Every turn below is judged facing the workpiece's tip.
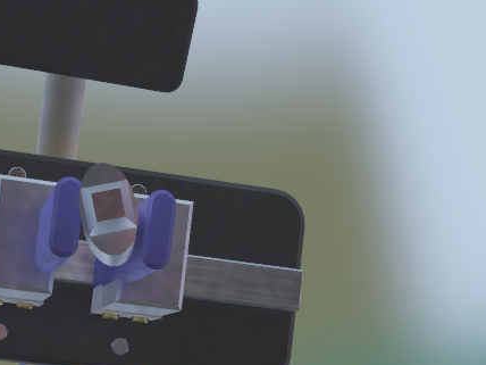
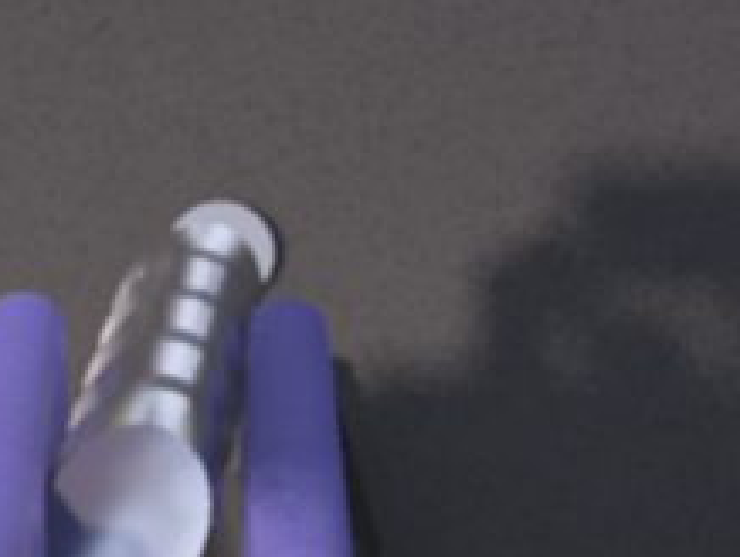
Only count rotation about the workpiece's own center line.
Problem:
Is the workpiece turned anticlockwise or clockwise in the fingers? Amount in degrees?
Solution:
Anticlockwise, 18°
